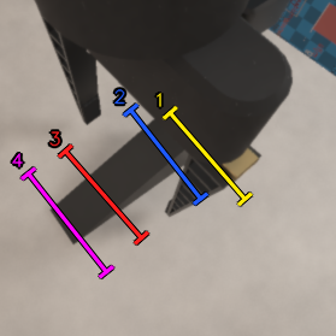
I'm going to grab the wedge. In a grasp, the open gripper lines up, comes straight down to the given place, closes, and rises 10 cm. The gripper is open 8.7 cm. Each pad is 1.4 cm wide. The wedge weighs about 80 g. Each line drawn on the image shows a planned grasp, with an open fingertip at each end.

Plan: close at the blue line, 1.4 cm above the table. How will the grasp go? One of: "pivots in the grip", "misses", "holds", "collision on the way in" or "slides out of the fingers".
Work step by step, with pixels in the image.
Open fingertips: (130, 110) and (200, 198)
Way in: clear.
The fingers overlap it by 3.0 cm from their tips.
Width at the pads: 3.0 cm
Once gripped, the pads press on it head-on.
Weight: about 80 g
Center of mass: (141, 165), 2.1 cm horizontally from the middle of where it's gripped
The pads can hold that.
Answer: holds
